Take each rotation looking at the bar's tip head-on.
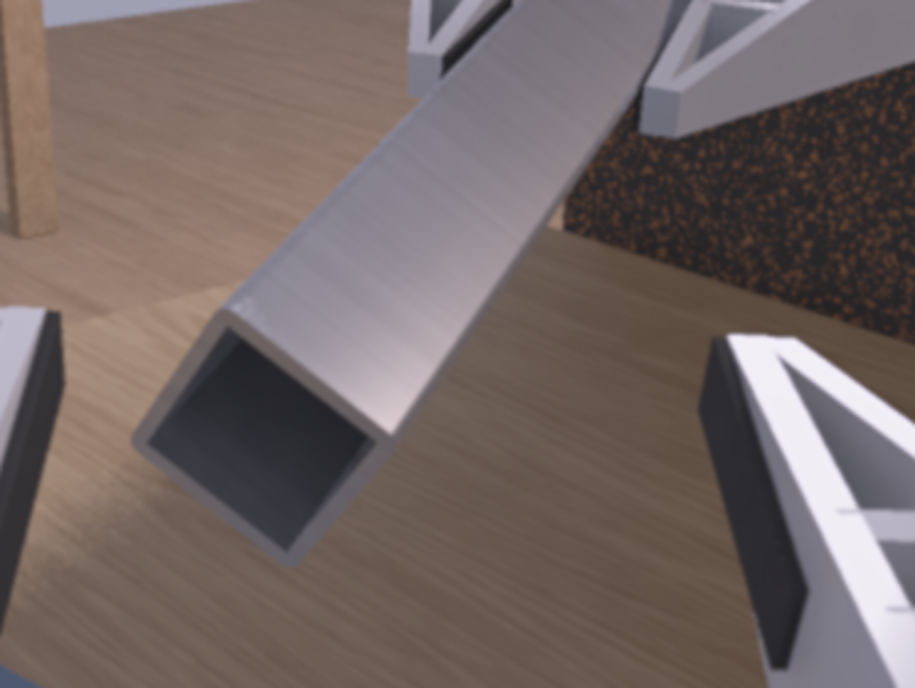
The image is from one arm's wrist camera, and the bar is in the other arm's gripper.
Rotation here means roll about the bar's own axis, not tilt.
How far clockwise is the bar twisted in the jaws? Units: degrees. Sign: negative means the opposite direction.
31.4
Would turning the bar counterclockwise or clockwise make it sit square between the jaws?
Counterclockwise
